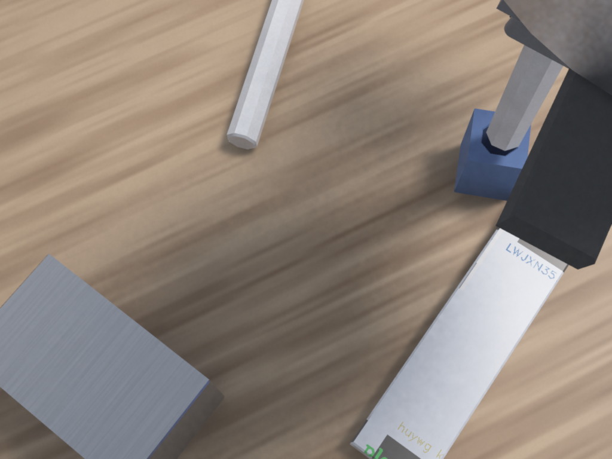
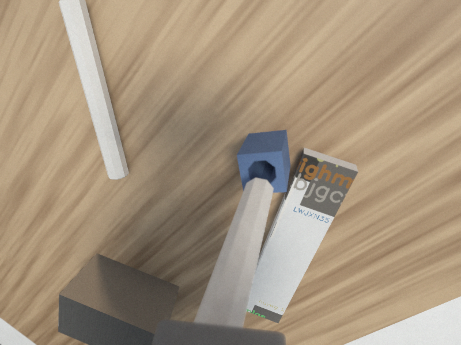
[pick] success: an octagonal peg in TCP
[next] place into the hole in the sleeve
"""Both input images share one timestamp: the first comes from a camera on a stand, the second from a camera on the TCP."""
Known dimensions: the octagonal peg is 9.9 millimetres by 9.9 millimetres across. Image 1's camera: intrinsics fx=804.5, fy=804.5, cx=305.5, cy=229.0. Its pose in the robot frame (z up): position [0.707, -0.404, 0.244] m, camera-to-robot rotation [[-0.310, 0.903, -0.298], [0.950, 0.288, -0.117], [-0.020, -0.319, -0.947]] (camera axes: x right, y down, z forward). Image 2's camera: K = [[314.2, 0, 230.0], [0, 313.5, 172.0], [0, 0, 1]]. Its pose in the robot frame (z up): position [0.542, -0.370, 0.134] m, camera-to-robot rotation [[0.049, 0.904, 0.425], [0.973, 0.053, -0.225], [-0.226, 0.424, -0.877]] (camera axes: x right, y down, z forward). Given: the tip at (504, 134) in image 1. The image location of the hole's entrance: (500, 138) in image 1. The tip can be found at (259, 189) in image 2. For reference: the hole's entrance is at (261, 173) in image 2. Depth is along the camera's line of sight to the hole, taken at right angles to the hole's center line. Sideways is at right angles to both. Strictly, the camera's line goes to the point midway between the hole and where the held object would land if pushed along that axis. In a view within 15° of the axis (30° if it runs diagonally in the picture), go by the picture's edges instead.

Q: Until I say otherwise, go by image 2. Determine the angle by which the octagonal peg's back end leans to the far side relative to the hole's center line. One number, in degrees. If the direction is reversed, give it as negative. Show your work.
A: If it were straight, the octagonal peg would be seen about 30° from end-on
It's seen about 33° from end-on
Its back end leans 33 - 30 = 3° to the far side, so its tip points to the near side
=> 3

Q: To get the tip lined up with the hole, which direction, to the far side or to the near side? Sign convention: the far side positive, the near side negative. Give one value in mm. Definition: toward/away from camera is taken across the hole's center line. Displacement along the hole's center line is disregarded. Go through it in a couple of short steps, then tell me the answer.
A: Image 2: tip at (259, 189), hole at (261, 173)
Image 1: tip at (504, 134), hole at (500, 138)
Let g be the gap along the axis, d the offset away from image 2's camera, and s the offset to the right in image 2
s ≈ 0.9 mm
In image 2 it looks 5.7 mm out along the axis: 0.45 g + 0.89 d - 0.01 s = 5.7
In image 1 it looks 1.6 mm out along the axis: 0.46 g - 0.88 d - 0.1 s = 1.6
Solving: g = 8.1 mm, d = 2.3 mm
=> -2.3
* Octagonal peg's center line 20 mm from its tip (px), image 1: (519, 104)
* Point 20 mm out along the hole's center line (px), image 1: (515, 107)
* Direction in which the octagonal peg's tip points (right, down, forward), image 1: [0.05, 0.28, 0.96]
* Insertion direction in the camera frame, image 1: [0.02, 0.32, 0.95]
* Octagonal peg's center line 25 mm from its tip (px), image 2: (246, 232)
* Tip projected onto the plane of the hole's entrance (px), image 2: (262, 179)
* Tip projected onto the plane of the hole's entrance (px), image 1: (498, 146)

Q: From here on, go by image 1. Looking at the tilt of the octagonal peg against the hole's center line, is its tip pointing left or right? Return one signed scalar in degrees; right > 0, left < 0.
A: 0
